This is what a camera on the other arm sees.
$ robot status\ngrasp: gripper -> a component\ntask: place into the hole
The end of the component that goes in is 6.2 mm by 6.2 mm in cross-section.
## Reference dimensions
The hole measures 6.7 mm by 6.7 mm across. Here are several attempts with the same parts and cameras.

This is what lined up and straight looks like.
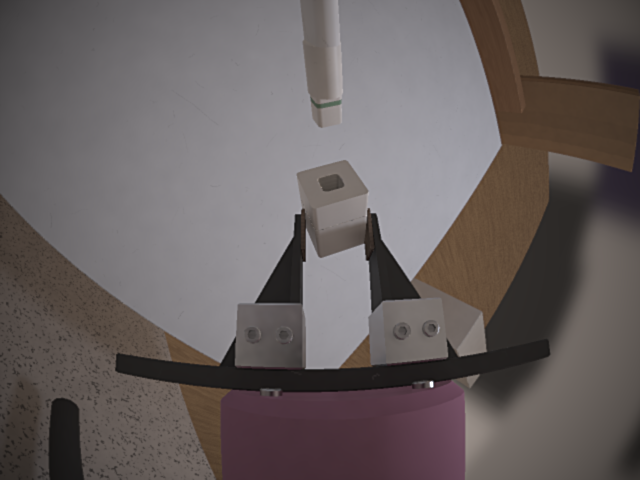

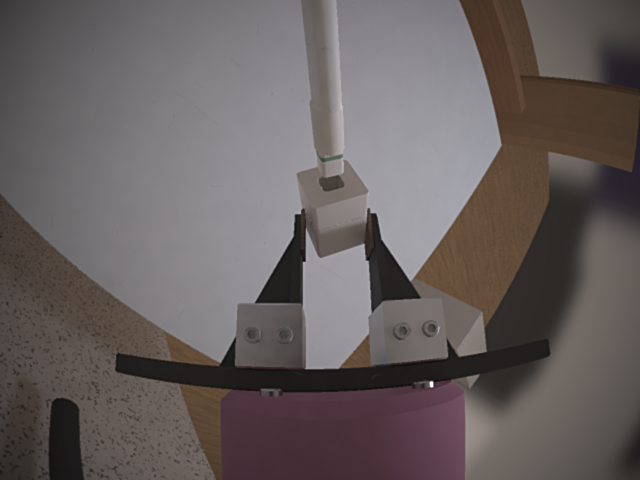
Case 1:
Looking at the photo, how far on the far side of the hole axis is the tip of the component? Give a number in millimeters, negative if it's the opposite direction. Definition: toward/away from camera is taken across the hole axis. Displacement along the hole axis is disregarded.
0

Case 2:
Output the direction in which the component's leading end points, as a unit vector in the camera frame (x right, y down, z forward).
[0.08, 0.64, 0.76]

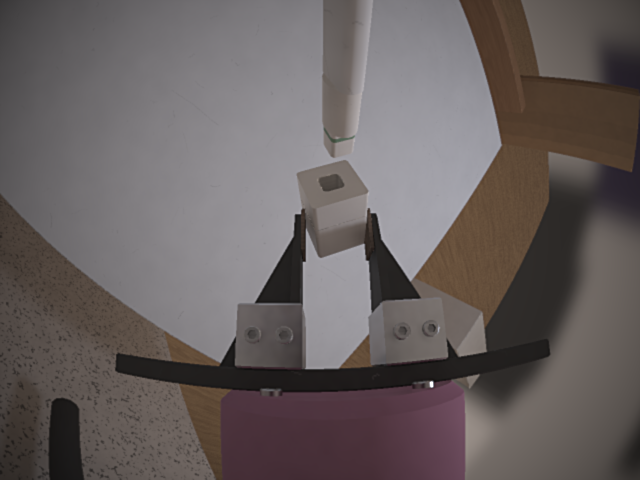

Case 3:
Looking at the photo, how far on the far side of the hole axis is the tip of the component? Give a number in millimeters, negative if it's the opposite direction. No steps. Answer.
-3

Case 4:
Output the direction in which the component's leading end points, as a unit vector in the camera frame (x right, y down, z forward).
[0.01, 0.46, 0.89]

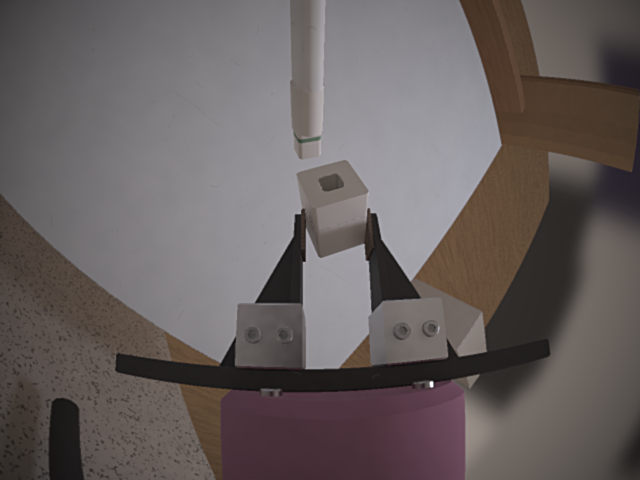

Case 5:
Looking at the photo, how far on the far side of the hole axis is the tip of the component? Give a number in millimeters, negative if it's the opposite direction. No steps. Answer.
3

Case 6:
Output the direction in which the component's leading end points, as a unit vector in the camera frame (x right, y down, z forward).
[-0.02, 0.62, 0.79]

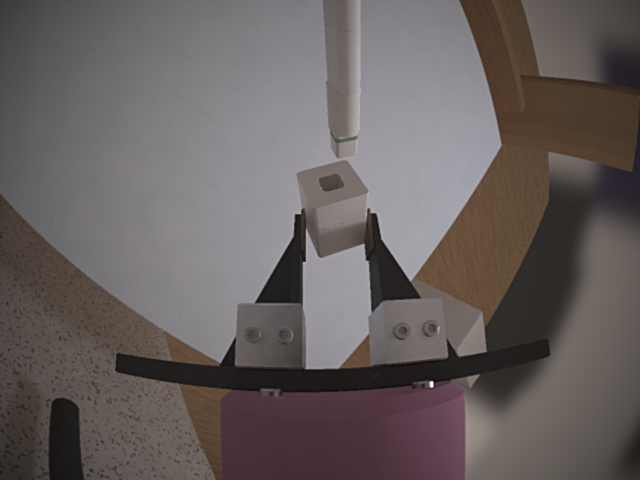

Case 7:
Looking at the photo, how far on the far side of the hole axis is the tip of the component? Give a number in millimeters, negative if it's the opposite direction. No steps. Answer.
3

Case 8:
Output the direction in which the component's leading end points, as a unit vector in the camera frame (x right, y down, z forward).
[0.06, 0.57, 0.82]

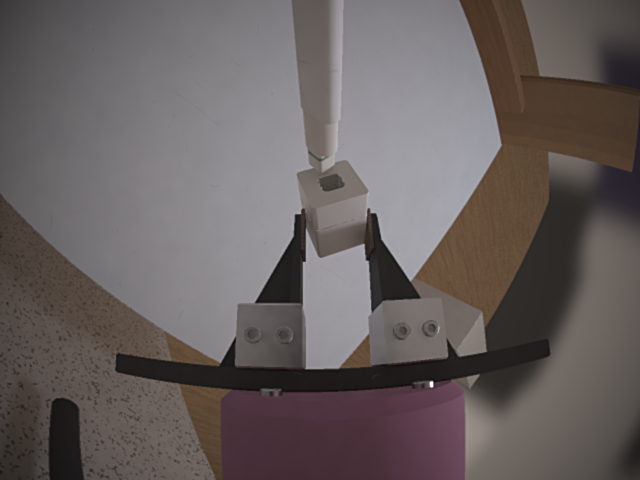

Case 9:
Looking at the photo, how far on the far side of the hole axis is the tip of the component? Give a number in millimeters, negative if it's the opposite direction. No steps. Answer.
7

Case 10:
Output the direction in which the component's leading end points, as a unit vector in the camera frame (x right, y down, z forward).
[0.03, 0.45, 0.89]

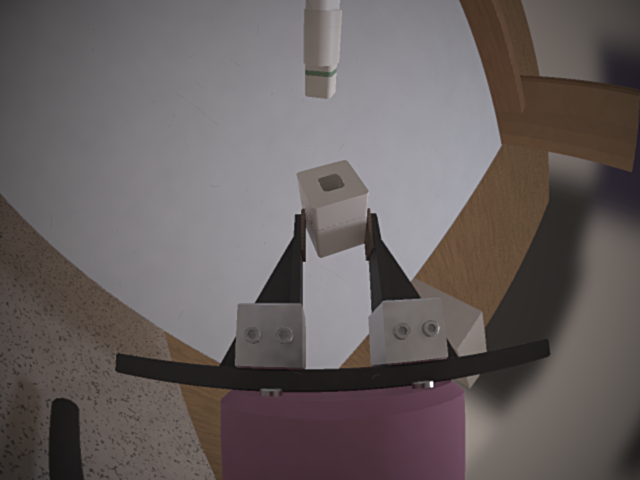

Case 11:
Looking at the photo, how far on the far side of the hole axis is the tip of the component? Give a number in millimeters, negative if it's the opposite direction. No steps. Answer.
1

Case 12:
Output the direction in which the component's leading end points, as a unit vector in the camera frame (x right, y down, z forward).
[-0.03, 0.68, 0.74]

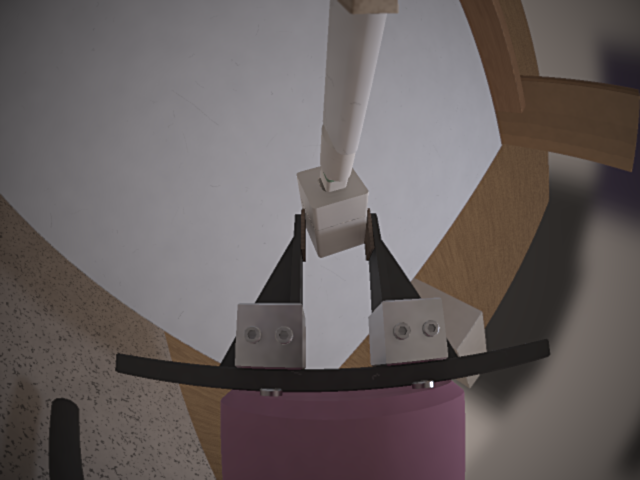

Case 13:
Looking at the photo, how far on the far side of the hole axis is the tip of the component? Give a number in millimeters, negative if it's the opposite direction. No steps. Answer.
-2

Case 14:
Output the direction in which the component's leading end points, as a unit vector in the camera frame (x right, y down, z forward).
[-0.03, 0.34, 0.94]
